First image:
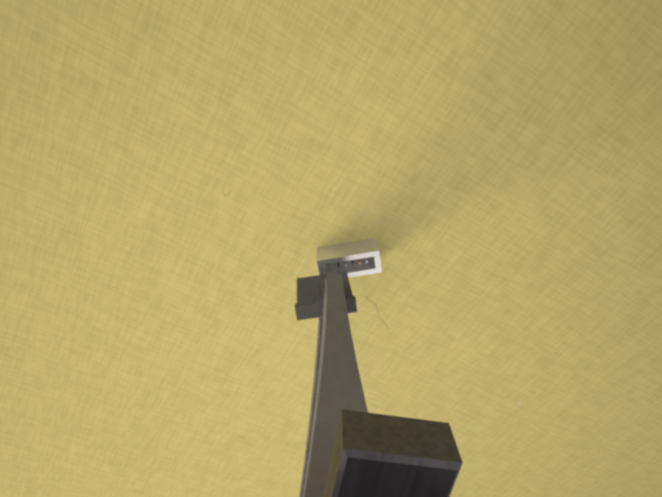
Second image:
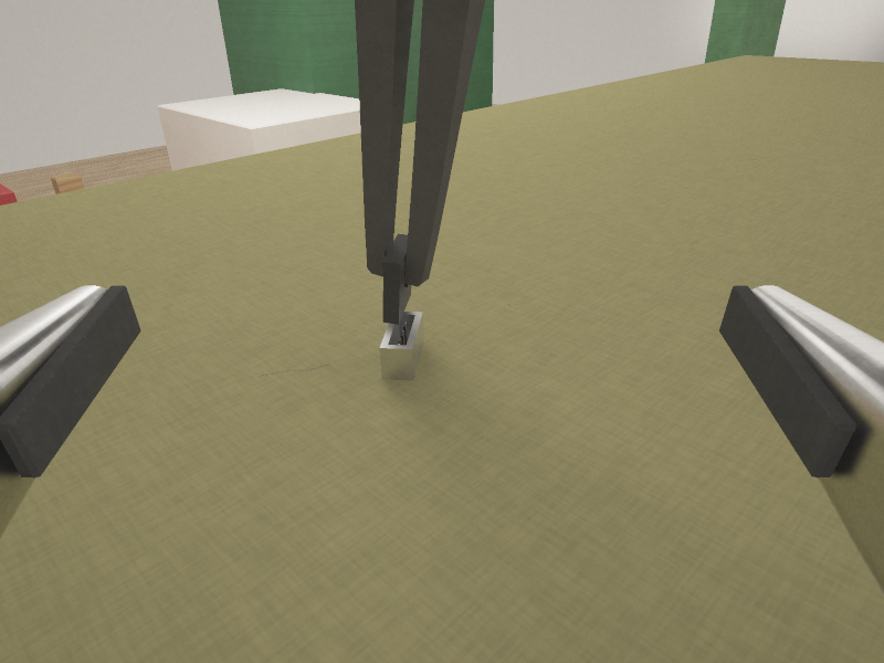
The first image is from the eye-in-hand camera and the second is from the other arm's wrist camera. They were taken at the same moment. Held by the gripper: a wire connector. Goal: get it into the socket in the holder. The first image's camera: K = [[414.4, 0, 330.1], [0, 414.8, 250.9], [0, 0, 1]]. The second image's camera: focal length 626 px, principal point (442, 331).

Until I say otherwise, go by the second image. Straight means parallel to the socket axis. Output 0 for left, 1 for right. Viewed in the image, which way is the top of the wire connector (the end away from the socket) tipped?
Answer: 1

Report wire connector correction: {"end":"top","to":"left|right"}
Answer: {"end":"top","to":"left"}

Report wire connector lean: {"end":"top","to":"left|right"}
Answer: {"end":"top","to":"right"}

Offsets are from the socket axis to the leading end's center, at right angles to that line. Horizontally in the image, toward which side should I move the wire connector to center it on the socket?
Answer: The right.

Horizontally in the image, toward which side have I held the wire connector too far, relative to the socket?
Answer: The left.

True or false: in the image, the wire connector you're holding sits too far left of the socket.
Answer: True

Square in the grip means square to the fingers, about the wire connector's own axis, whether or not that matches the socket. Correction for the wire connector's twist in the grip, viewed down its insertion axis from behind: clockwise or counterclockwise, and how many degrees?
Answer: Clockwise 16°

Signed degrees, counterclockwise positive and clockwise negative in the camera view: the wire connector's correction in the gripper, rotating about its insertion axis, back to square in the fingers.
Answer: -16°

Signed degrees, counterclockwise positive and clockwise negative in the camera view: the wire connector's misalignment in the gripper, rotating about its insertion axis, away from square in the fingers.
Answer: 16°

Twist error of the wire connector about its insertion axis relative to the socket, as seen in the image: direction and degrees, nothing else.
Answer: clockwise 3°

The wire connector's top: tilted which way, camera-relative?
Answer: Toward the camera.

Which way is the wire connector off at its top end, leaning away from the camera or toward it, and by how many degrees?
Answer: Toward the camera, 4°

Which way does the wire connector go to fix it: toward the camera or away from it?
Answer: Toward the camera, 12.5 mm.
